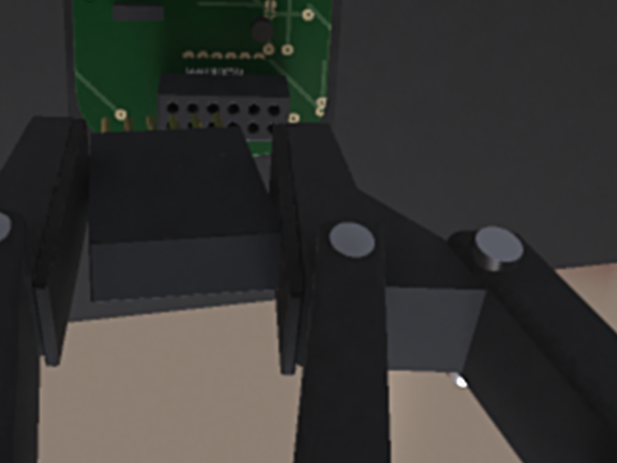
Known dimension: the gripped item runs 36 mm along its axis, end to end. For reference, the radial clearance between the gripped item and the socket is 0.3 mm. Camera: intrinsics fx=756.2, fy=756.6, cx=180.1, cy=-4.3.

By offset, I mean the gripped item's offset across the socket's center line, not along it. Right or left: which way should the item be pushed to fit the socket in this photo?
It should be pushed to the right.
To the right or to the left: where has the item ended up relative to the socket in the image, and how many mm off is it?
To the left, 10.0 mm
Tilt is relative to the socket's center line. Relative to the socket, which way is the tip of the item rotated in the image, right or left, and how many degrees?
Left, 9 degrees
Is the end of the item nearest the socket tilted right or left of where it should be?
left
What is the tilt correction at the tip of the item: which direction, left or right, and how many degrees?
Right, 9°
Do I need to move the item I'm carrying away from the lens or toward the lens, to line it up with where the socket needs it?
I need to move it away from the lens.
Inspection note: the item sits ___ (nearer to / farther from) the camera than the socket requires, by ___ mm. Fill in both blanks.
Nearer to, 2.7 mm
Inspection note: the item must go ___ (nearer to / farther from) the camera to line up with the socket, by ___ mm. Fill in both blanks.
Farther from, 2.7 mm
